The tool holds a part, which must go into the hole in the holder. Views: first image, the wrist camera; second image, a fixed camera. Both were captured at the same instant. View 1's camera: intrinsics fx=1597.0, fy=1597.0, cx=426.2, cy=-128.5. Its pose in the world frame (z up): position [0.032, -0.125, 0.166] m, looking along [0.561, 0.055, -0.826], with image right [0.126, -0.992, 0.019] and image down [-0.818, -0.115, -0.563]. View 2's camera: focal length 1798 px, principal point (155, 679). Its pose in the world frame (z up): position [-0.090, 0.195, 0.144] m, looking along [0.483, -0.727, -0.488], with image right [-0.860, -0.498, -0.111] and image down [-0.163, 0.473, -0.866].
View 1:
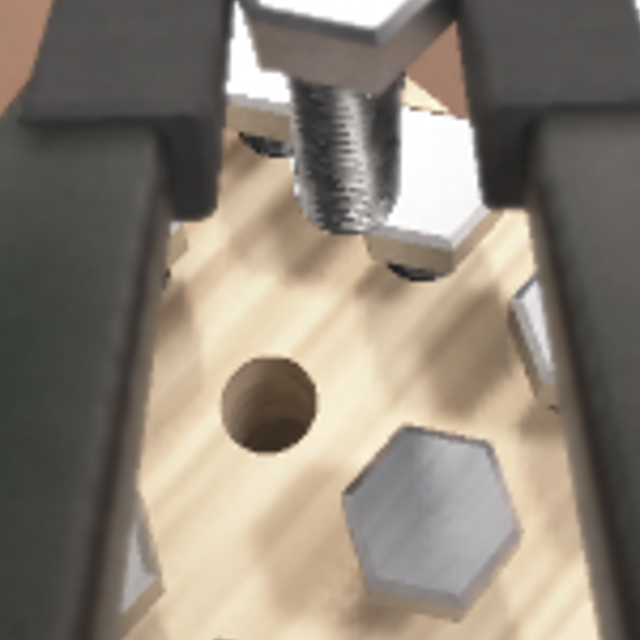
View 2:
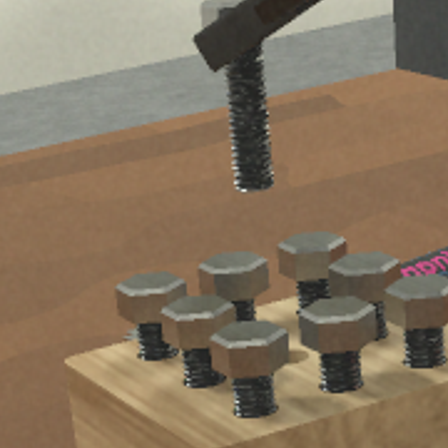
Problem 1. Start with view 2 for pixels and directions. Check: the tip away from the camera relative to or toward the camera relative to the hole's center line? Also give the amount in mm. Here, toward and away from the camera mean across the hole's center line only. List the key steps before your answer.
View 2: tip at (254, 187), hole at (287, 357)
View 1: tip at (348, 188), hole at (269, 404)
Let g be the gap along the axis, d the offset away from view 2's camera, and s the offset to the right in view 2
s ≈ -3.8 mm
In view 2 it looks 33.1 mm out along the axis: 0.94 g + 0.33 d = 33.1
In view 1 it looks 9.1 mm across the axis (right is positive): 1.0 d + 0.1 s = 9.1
Solving: g = 31.9 mm, d = 9.5 mm
=> away, 9.5 mm
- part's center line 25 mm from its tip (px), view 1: (344, 24)
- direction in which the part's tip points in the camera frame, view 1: [-0.03, 0.57, 0.82]
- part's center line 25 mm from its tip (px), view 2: (243, 55)
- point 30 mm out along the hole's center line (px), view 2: (275, 207)
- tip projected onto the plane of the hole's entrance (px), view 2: (267, 343)
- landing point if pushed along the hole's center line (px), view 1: (355, 327)

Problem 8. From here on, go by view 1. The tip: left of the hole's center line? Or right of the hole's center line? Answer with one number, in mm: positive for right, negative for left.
8.6

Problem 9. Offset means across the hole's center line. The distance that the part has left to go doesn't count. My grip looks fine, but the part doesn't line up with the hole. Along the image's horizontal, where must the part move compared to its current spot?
To the left of it.
